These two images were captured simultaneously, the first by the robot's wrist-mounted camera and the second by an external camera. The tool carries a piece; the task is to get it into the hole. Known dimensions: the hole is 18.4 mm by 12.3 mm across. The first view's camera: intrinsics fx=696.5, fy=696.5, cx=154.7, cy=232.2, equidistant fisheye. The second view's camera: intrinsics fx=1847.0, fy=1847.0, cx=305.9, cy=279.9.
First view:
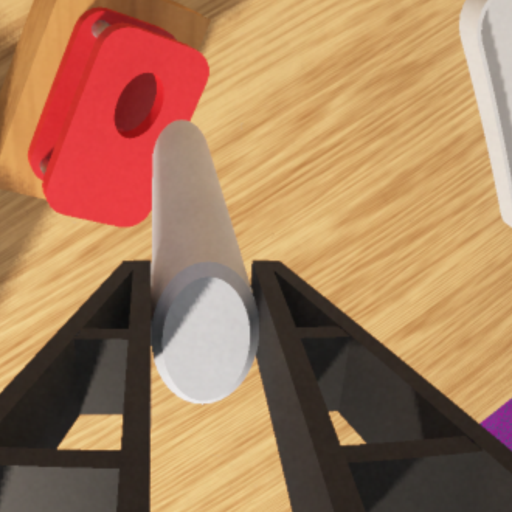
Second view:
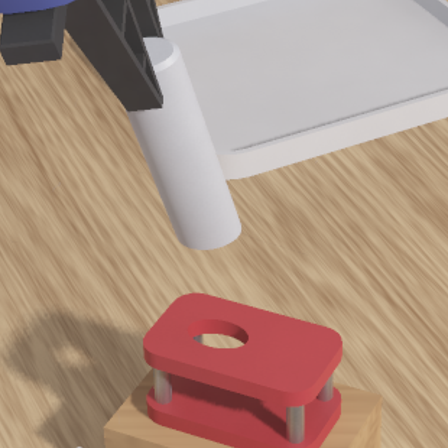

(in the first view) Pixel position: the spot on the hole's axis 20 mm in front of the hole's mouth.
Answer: x=167, y=133
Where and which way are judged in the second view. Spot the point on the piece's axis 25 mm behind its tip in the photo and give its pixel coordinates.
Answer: x=189, y=179
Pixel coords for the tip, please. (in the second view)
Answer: x=210, y=234
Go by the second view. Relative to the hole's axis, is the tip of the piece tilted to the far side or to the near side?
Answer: far side
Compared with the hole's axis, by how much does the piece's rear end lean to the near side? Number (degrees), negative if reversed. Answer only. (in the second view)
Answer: +19
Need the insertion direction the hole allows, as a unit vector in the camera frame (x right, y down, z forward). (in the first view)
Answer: [-0.34, -0.48, 0.81]
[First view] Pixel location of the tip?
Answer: x=181, y=160
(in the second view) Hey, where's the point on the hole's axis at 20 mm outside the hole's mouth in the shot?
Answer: x=215, y=276
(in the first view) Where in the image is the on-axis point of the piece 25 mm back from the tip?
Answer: x=186, y=197
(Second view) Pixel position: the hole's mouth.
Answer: x=217, y=333
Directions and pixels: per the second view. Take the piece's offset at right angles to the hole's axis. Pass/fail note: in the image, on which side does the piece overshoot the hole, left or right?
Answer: Left
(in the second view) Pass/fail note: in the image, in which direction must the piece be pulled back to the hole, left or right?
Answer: Right
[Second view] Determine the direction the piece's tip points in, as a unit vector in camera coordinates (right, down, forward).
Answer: [0.17, 0.55, 0.82]
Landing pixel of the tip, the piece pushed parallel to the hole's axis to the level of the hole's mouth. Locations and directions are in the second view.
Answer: x=214, y=341
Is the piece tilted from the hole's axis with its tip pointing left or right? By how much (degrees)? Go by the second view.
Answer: right, 11°
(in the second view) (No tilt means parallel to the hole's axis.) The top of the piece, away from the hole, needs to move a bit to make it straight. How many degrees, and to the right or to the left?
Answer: 11° to the right
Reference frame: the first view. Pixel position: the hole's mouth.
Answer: x=139, y=105
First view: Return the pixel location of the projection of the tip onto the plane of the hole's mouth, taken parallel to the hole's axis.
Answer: x=126, y=104
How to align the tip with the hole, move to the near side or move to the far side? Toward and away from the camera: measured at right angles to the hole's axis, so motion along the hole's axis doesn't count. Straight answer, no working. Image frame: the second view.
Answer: far side
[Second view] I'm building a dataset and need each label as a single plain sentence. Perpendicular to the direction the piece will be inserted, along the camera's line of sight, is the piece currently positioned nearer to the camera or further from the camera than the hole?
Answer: It is positioned nearer to the camera.
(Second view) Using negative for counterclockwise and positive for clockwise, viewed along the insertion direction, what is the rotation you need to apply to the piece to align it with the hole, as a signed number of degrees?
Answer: +22°
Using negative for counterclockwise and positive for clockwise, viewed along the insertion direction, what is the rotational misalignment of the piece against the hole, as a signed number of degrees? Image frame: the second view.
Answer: -22°
